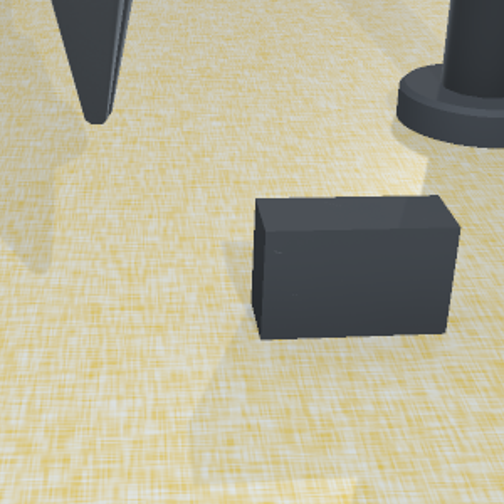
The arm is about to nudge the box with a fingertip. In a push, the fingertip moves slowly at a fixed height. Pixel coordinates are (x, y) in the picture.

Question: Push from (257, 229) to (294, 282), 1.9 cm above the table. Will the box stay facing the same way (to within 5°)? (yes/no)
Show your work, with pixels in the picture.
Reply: In the picture, it goes mostly down.
The center of mass is at (351, 266). Projected to the push's height, it's at (350, 271).
The push's line passes left of the center of mass.
Pushing down, left of the center of mass, turns it counterclockwise.
Answer: no
